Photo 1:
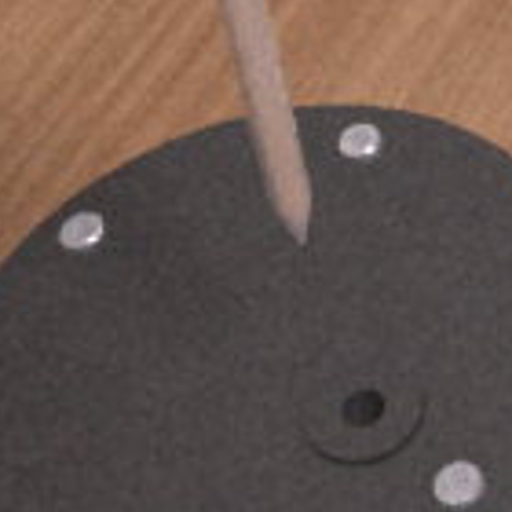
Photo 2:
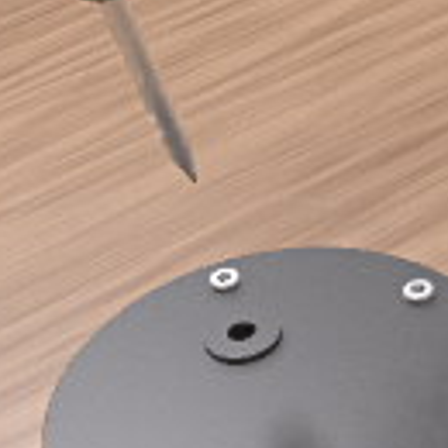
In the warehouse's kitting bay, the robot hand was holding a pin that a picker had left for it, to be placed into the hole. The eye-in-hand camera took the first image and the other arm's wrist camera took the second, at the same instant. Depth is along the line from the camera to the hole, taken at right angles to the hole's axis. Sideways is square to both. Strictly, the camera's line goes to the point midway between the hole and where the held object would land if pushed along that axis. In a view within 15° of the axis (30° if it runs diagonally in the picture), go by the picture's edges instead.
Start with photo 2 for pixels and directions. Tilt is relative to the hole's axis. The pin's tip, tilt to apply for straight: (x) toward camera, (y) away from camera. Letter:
x

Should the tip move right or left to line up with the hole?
Right

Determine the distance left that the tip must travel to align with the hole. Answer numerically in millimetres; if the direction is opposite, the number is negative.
-1.8

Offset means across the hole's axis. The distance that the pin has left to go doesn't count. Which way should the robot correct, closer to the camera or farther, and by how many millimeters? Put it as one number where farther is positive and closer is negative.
-1.5 mm

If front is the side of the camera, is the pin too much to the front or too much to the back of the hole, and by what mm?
Too much to the back, 1.5 mm.

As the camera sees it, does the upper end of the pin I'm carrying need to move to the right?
Yes

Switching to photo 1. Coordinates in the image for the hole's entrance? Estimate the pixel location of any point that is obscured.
[363, 407]

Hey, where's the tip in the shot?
[301, 242]

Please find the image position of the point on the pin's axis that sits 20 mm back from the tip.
[266, 99]

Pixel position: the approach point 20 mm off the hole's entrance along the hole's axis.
[314, 313]

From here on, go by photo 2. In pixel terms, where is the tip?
[194, 181]

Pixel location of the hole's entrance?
[241, 331]

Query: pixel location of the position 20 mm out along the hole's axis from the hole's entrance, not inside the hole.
[220, 243]

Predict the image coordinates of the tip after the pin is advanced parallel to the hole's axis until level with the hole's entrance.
[230, 328]

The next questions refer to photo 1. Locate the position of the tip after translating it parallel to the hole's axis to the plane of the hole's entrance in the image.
[382, 404]
